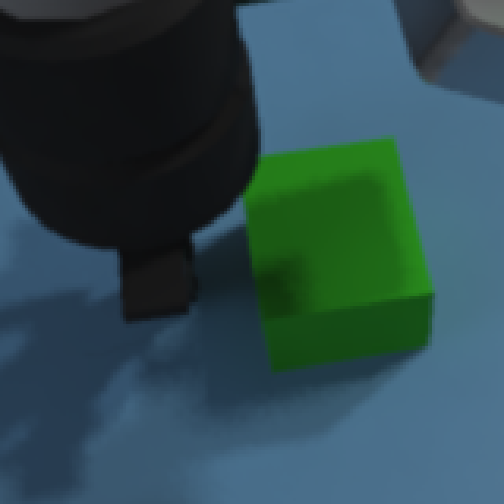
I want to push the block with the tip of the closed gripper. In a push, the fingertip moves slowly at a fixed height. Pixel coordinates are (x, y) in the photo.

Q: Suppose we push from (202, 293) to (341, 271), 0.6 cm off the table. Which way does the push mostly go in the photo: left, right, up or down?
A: right

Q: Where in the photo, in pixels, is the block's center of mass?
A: (333, 253)

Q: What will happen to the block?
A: It slides along with almost no turn.
